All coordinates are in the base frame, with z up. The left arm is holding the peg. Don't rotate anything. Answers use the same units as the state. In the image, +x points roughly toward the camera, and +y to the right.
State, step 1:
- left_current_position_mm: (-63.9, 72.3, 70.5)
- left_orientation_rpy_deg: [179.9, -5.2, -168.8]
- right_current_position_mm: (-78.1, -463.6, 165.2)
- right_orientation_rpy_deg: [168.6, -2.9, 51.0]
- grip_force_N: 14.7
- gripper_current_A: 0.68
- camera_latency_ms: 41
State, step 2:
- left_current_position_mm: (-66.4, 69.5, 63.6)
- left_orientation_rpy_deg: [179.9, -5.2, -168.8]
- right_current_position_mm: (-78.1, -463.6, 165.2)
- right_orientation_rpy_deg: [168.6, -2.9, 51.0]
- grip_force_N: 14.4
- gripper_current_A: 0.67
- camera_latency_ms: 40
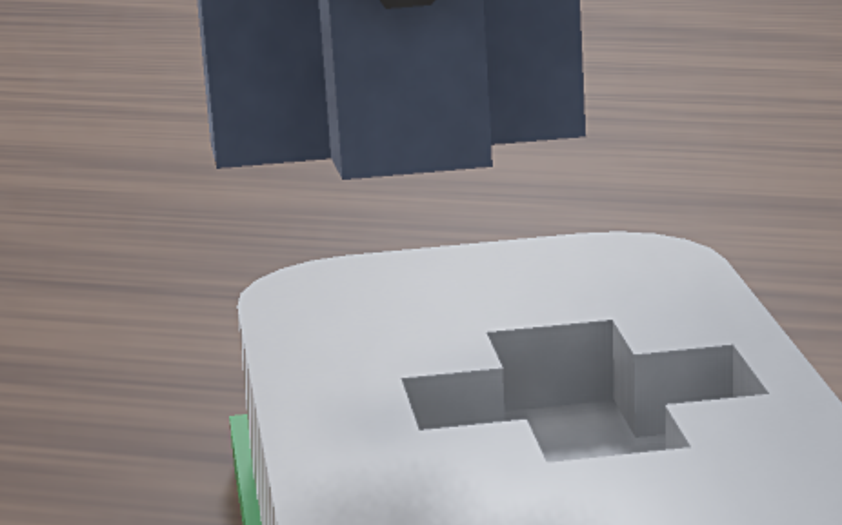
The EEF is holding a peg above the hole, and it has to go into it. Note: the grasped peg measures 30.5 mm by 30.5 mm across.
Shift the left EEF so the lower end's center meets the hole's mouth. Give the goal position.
(-68.2, 84.7, 40.0)
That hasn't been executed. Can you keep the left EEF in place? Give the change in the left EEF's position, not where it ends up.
(0.0, 0.0, 0.0)
